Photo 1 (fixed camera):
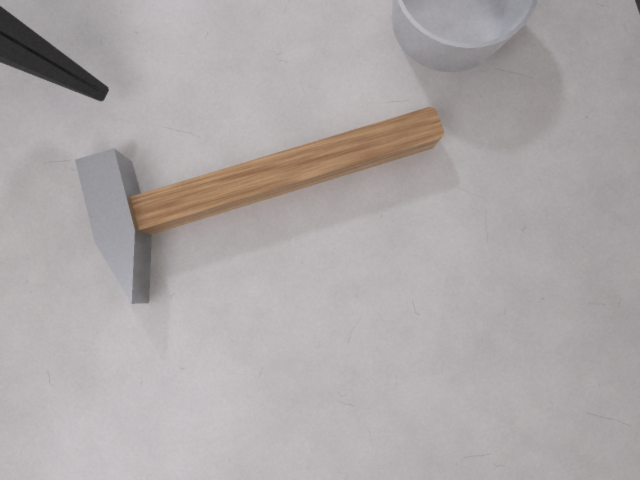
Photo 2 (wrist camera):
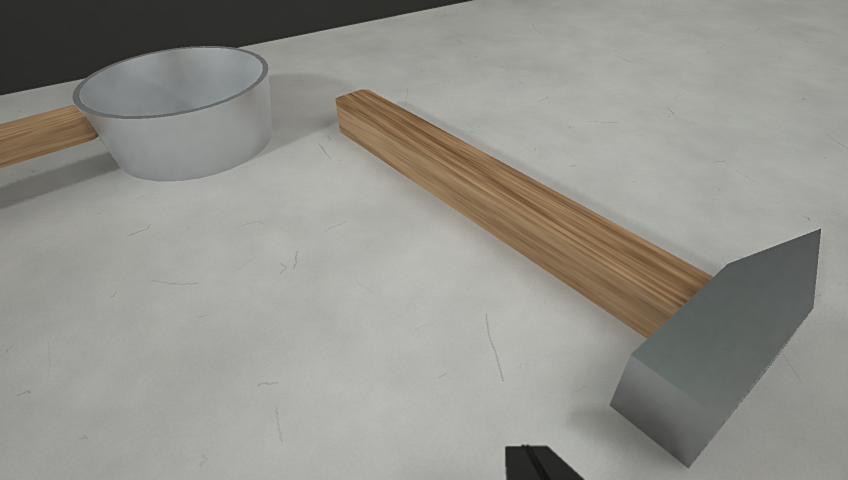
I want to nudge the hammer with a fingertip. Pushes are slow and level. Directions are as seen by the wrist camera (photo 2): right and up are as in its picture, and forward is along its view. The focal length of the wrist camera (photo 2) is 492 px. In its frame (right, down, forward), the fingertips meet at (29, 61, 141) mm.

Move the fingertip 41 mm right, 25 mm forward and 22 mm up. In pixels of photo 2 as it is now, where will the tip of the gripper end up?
(630, 354)

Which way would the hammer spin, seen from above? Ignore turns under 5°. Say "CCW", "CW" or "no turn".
no turn
